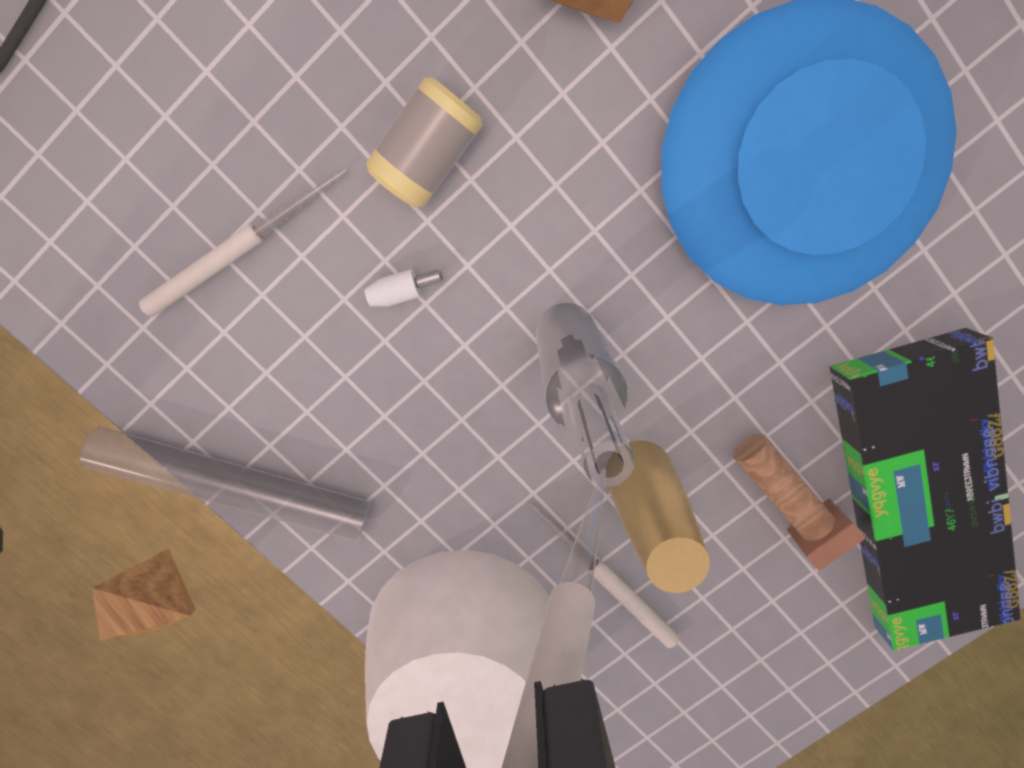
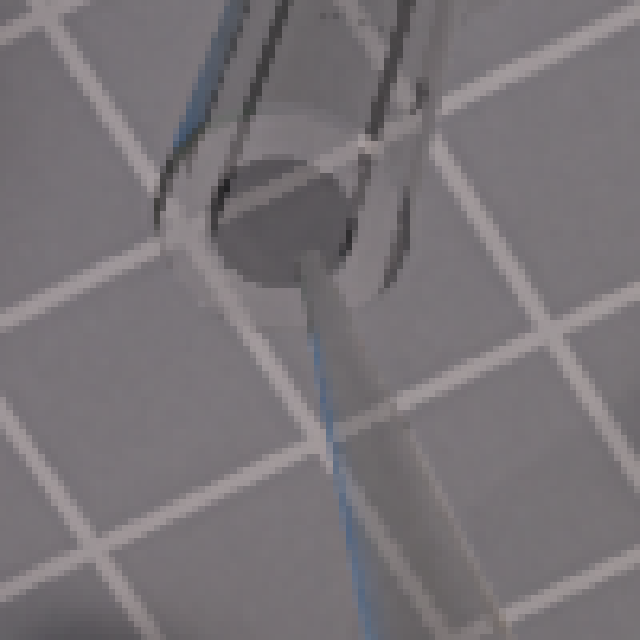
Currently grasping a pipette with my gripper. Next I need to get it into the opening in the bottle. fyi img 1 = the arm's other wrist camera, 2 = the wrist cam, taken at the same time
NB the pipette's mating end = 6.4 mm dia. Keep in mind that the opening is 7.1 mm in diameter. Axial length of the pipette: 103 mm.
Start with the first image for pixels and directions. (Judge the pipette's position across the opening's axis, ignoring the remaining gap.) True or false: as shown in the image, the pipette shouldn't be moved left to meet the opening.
True
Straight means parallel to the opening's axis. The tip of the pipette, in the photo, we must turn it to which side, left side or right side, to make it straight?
left
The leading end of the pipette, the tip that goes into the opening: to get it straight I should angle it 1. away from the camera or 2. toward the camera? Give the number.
1
